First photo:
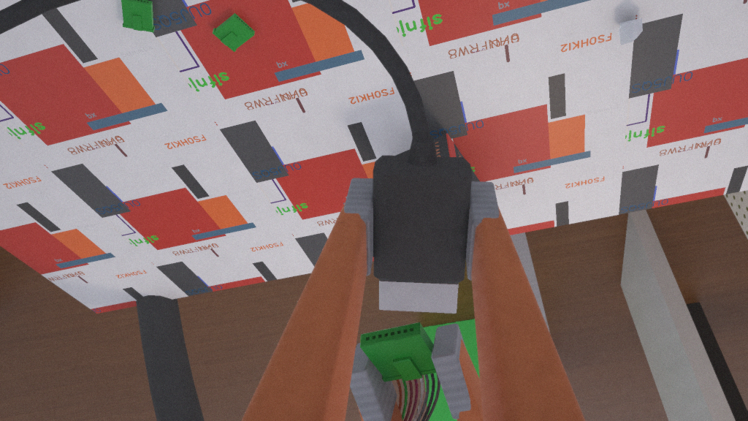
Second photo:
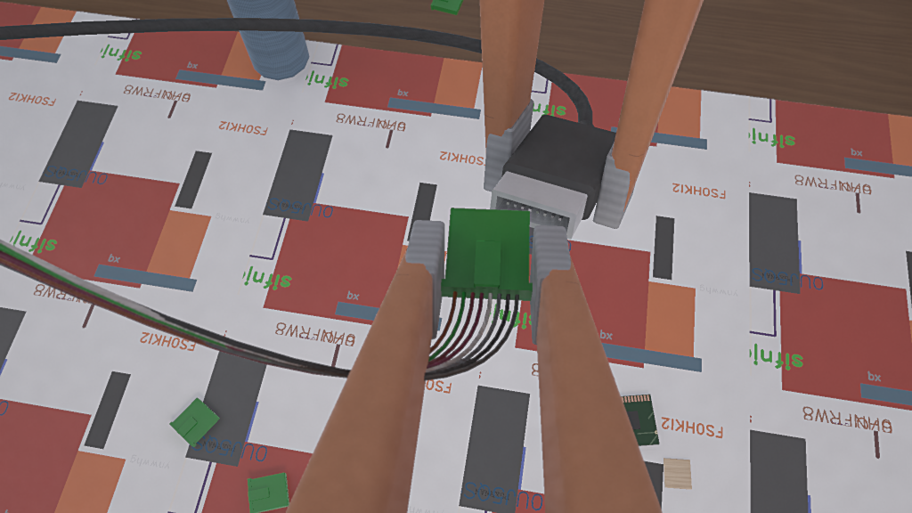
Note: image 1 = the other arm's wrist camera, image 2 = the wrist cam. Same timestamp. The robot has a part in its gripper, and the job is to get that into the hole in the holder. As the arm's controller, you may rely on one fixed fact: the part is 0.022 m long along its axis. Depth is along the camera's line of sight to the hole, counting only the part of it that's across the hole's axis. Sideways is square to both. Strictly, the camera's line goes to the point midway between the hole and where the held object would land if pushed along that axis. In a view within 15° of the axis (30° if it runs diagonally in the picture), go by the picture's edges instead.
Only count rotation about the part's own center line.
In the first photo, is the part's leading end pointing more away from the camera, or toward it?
Toward
